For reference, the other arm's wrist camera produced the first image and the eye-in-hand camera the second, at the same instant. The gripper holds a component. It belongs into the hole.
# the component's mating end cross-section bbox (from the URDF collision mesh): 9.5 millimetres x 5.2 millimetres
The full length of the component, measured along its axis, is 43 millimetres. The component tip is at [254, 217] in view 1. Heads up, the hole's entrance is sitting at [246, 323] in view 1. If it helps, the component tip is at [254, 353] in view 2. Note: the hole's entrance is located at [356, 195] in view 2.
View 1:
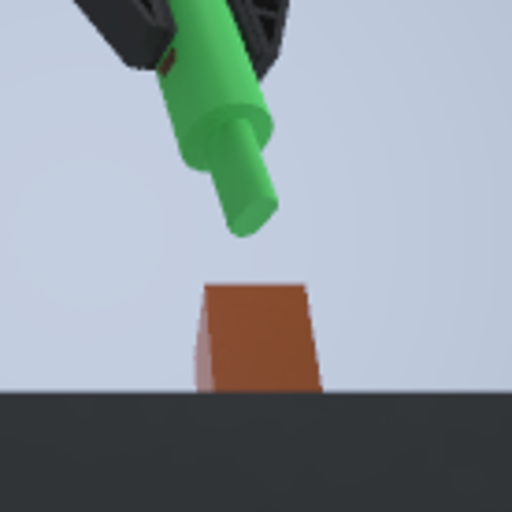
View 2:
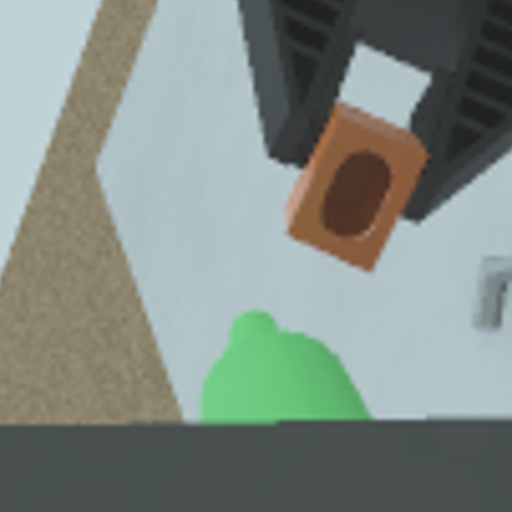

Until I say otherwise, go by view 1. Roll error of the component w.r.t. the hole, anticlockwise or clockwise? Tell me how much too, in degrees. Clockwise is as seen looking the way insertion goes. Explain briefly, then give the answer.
Across its tip, its midline runs from [237, 236] to [271, 198]
Matched to the hole, that would run from [250, 236] to [257, 197]
So it's rolled about 27° anticlockwise
Answer: 27° anticlockwise
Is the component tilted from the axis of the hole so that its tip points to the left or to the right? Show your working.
Tip at [254, 217]
30 mm back along its center line: [206, 80]
If it were straight, that would be at [236, 78]
The difference has a component of 29.9 px to the left
At about 6.13 px/mm, that's 29.9 / 6.13 = 4.9 mm
Its back end leans asin(4.9 / 30) = 9° that way, so its tip points to the right
Answer: Right
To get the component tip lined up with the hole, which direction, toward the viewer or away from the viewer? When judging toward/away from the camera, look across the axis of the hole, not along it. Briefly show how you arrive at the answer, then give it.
Tip at [254, 217], hole at [246, 323]
Gap along the axis ≈ 29.2 mm
Pushed straight in, it lands at [276, 390]
Its miss has a component of 69.1 px away from the viewer
Scale that way ≈ 4.31 px/mm
Offset = 69.1 / 4.31 = 16.0 mm
Answer: Toward
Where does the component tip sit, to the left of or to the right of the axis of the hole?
Right
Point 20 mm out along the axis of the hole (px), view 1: [232, 196]
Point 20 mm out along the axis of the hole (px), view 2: [364, 225]
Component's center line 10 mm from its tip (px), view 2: [267, 388]
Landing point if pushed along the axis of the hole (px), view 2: [260, 290]
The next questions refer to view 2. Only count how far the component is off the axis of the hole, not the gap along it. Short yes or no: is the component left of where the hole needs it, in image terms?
Yes
